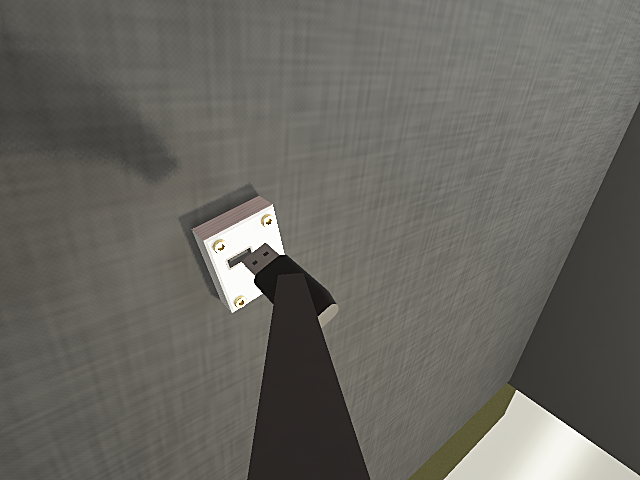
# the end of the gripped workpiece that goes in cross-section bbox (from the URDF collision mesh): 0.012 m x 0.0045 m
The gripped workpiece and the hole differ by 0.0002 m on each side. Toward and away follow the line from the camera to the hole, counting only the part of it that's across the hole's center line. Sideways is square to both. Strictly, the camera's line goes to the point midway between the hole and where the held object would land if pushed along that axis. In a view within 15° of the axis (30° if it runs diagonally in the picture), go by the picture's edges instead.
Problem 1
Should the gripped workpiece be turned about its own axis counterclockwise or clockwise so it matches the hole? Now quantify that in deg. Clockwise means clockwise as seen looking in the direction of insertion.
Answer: clockwise, 13.3°
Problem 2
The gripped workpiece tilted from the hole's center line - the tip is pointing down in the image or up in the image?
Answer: up
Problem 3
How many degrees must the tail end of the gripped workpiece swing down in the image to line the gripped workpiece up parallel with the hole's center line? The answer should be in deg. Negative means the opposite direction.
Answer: -2.3
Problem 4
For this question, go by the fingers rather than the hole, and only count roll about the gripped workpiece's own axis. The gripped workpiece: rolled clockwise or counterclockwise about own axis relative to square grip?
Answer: counterclockwise
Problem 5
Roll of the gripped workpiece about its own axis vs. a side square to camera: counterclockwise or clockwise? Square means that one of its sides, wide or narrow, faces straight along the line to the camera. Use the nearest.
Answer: clockwise
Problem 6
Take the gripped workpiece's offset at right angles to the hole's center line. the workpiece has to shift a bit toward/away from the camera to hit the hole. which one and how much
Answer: away, 18.0 mm
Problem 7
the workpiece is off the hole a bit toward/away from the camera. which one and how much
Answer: toward, 18.0 mm
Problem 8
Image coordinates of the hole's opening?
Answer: (240, 257)
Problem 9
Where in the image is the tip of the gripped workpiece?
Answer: (255, 254)
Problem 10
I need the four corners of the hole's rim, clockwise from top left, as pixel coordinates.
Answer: (227, 260), (250, 247), (252, 255), (229, 268)
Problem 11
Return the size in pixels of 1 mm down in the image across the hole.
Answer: 2.2
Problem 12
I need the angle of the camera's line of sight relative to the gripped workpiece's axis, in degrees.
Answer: 42.6°
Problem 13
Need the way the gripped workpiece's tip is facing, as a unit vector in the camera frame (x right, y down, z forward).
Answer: [-0.60, -0.45, 0.66]
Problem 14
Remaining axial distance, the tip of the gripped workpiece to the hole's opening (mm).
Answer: 25.6 mm
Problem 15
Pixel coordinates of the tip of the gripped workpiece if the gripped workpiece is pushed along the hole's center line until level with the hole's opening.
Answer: (224, 228)
